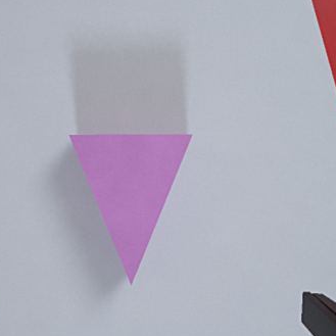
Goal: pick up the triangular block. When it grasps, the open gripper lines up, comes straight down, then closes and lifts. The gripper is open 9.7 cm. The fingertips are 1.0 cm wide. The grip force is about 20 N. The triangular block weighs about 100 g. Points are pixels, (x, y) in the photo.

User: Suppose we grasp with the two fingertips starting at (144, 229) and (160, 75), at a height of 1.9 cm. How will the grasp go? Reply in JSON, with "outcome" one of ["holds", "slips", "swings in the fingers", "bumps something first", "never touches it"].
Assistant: {"outcome": "bumps something first"}
